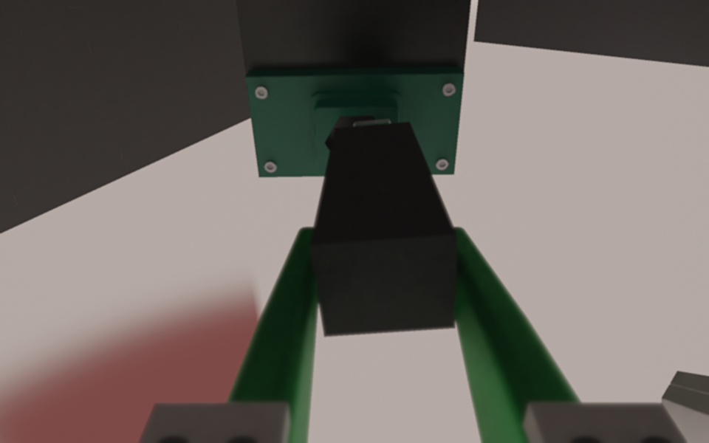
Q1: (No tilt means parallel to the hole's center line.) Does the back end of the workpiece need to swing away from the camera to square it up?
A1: Yes
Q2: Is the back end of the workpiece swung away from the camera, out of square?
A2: No
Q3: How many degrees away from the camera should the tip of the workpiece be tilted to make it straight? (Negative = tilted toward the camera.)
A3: -2°
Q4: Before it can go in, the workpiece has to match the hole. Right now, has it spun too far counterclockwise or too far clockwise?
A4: counterclockwise
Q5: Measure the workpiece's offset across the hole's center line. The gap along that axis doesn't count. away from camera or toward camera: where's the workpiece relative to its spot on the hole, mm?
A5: away from camera, 0.7 mm
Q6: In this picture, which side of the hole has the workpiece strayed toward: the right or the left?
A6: It has strayed toward the right.
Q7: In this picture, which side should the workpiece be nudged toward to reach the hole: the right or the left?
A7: It should be nudged toward the left.
